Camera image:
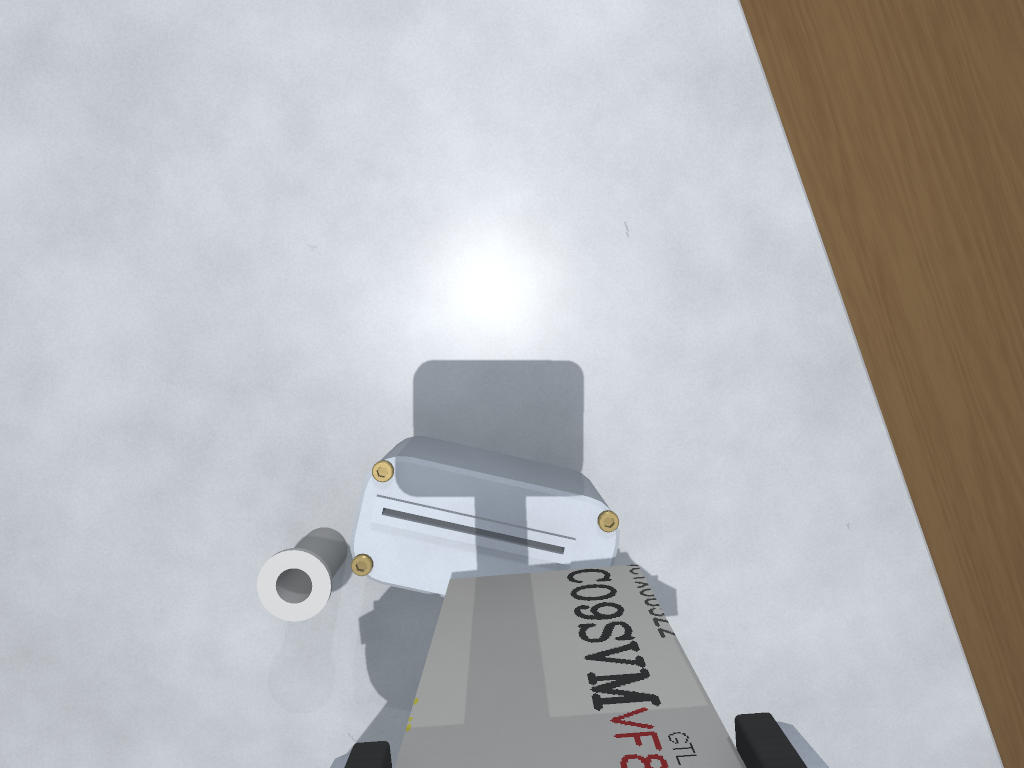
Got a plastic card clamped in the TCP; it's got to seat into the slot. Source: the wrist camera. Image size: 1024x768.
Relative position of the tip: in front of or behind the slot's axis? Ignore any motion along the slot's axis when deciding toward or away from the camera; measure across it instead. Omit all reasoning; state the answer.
Behind
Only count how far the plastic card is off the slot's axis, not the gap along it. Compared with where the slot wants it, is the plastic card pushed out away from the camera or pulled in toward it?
Pushed out
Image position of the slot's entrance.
(473, 531)
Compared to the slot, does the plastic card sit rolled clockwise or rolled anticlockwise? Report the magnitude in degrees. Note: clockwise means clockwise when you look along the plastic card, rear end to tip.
18° anticlockwise
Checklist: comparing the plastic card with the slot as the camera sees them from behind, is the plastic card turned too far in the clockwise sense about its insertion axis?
No
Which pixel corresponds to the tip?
(543, 572)
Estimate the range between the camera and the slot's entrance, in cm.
17.5 cm
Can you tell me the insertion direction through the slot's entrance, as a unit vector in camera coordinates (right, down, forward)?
[-0.03, -0.06, 1.00]
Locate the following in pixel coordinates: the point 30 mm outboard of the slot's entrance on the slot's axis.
(469, 570)
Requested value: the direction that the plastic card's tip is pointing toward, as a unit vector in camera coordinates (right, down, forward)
[0.01, -0.07, 1.00]
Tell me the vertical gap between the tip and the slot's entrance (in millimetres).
7
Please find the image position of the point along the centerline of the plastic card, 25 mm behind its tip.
(547, 614)
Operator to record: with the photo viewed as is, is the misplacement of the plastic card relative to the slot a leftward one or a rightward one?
Rightward
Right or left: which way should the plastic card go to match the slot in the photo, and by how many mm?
Left, 20 mm
